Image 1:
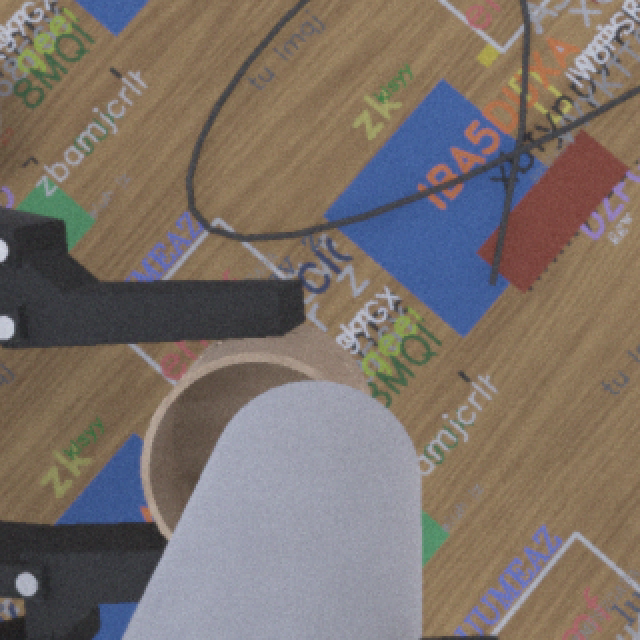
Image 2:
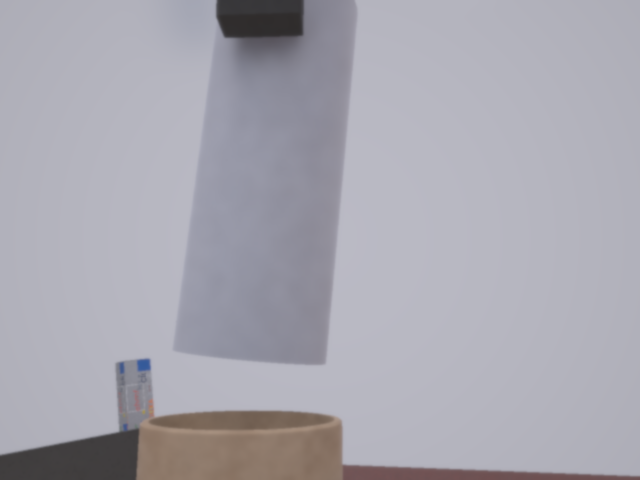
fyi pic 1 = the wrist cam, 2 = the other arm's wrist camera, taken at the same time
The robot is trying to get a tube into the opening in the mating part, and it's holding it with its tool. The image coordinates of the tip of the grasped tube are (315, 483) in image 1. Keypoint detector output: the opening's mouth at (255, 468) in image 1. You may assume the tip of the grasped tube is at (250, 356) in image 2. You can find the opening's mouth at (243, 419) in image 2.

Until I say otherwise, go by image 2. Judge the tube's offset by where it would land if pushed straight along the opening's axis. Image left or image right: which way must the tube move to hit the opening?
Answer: Image left
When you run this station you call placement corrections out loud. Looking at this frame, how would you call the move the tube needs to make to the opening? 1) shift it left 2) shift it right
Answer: 1
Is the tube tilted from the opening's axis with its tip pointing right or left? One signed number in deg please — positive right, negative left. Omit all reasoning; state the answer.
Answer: -5
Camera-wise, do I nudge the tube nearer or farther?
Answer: nearer
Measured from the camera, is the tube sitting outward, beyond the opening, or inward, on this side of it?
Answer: Outward
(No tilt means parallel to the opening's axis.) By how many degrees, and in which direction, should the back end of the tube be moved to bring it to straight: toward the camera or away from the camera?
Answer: 3°, away from the camera
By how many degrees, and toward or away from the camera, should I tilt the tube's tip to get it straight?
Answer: 3 degrees, toward the camera.
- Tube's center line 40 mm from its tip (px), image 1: (287, 607)
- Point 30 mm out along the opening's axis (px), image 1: (233, 526)
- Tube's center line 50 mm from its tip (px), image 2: (273, 145)
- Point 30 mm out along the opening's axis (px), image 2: (247, 272)
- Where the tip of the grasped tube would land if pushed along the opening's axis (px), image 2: (248, 413)
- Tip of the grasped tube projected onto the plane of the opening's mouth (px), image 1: (319, 461)
